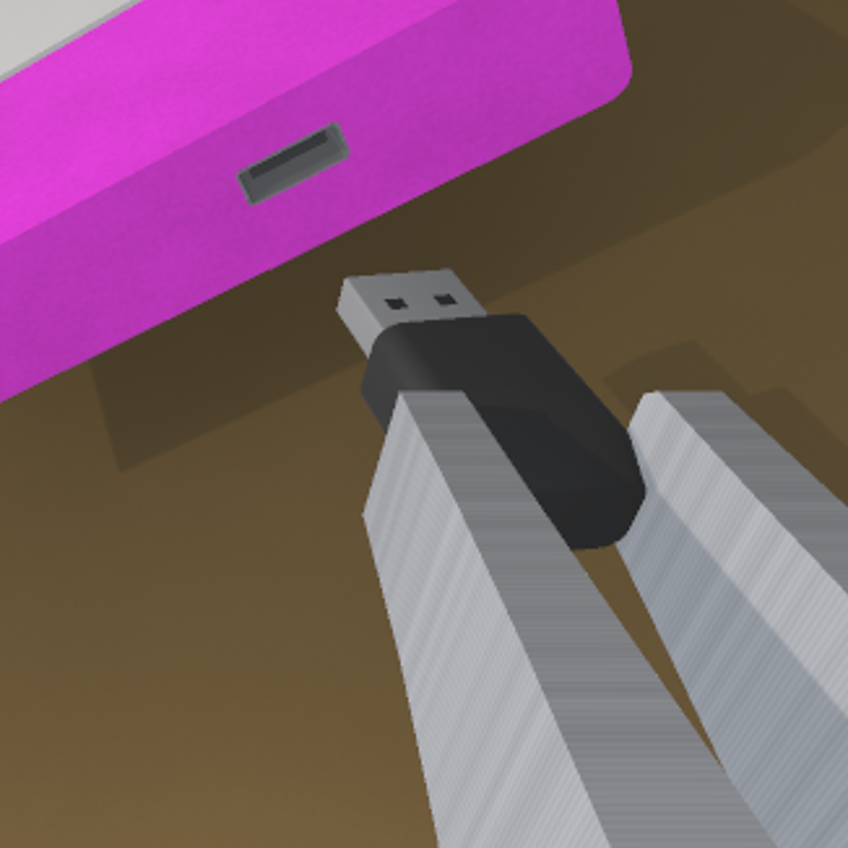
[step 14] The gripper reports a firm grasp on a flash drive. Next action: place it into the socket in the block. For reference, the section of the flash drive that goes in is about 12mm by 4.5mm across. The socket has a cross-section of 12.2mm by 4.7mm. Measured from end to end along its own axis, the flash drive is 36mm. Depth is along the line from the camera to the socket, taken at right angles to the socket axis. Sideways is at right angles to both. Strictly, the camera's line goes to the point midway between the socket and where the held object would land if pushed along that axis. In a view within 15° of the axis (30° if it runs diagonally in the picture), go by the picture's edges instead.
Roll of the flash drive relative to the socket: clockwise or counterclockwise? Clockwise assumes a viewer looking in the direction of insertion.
Clockwise
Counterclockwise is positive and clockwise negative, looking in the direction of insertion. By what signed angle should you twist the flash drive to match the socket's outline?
+30°
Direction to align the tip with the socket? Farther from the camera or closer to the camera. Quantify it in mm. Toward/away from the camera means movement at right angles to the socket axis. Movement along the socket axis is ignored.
Closer, 5.5 mm
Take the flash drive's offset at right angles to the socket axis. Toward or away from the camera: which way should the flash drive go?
Toward the camera
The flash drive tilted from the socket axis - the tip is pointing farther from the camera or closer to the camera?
Closer
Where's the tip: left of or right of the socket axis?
Right
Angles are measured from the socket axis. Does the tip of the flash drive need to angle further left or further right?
Further right
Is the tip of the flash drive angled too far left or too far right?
Too far left
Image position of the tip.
[392, 289]
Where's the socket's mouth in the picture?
[292, 164]
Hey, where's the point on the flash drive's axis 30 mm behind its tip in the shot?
[532, 475]
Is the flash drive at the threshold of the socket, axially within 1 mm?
No
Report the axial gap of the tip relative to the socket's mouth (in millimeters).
22.7 mm
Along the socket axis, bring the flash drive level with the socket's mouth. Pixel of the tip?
[328, 186]
